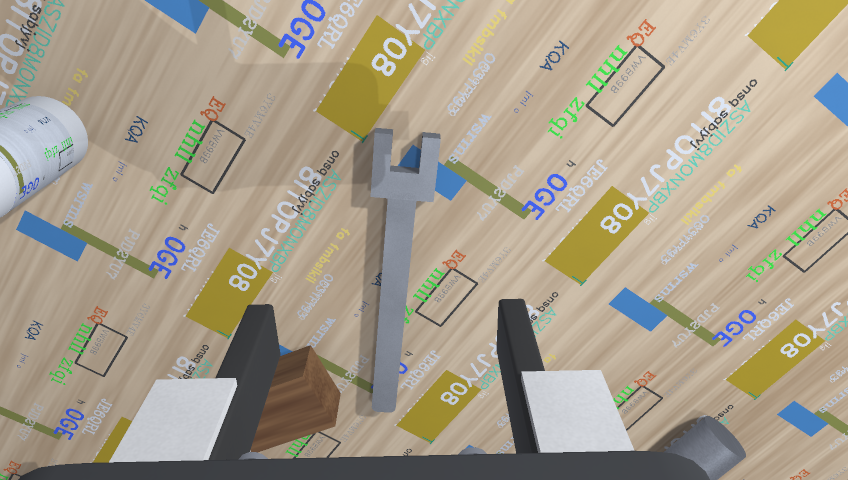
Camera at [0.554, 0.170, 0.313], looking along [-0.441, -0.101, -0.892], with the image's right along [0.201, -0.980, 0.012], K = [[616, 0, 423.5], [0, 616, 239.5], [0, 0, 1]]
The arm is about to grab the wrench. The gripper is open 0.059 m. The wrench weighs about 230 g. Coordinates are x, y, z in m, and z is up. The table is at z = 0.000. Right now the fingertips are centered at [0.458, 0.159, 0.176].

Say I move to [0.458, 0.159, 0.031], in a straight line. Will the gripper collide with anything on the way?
No
